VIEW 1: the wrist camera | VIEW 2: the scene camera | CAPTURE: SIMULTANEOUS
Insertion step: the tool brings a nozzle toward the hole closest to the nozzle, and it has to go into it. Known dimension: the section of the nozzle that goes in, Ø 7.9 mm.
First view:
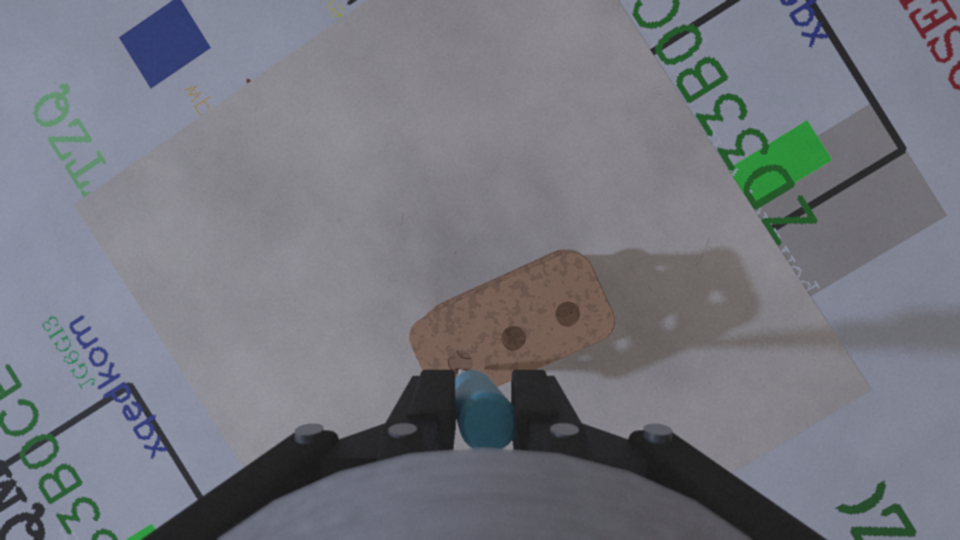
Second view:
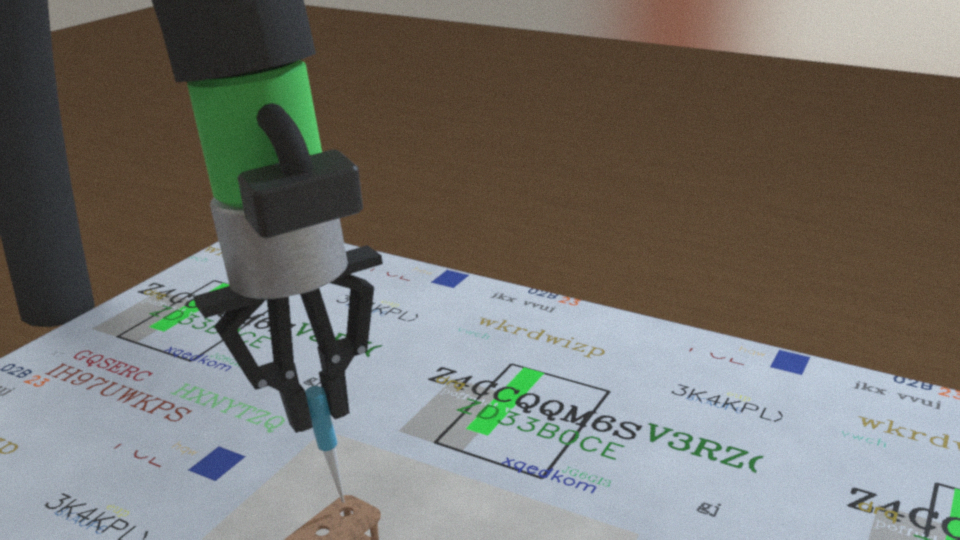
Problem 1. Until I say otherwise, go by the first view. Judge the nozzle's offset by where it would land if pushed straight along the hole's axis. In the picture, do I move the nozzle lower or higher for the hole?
Move it higher in the picture.
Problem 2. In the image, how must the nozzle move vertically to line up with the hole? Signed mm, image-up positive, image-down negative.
+2 mm
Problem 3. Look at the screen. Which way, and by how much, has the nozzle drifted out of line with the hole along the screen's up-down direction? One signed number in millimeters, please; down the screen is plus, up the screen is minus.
+2 mm
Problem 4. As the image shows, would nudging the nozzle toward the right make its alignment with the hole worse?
Yes
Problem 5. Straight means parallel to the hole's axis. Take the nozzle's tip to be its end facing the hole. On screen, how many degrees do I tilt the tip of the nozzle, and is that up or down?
6°, up
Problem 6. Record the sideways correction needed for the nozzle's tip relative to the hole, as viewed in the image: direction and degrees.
Right, 9°
